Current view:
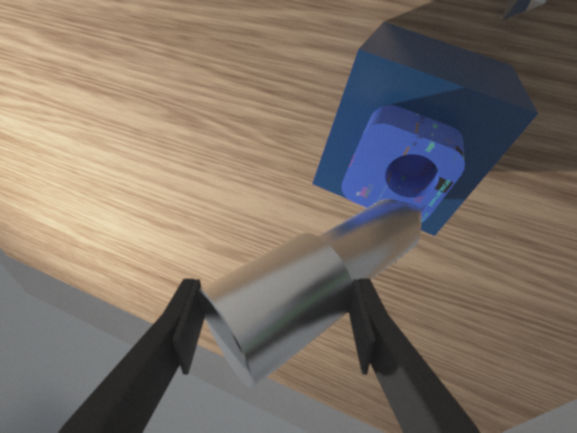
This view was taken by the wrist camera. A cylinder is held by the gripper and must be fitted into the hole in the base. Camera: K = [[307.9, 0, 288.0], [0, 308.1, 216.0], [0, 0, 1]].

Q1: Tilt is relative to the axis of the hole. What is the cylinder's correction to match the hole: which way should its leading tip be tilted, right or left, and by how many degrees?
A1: Left, 29 degrees
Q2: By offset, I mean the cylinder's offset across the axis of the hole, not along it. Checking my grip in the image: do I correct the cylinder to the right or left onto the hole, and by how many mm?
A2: Left, 4.2 mm
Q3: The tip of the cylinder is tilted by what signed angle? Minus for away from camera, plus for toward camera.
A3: -6°
